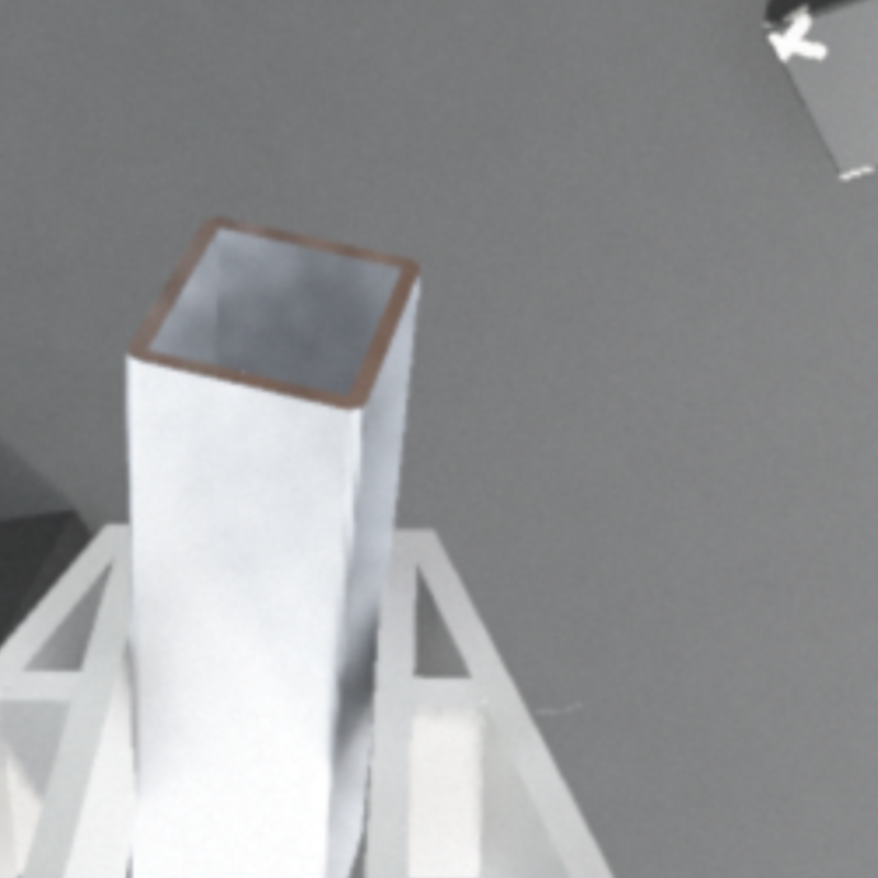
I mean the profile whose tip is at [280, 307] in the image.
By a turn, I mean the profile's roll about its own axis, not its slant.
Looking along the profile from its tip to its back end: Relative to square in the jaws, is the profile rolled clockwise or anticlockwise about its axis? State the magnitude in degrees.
Clockwise, 13 degrees
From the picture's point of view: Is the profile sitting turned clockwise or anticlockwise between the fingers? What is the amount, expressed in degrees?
Clockwise, 13 degrees
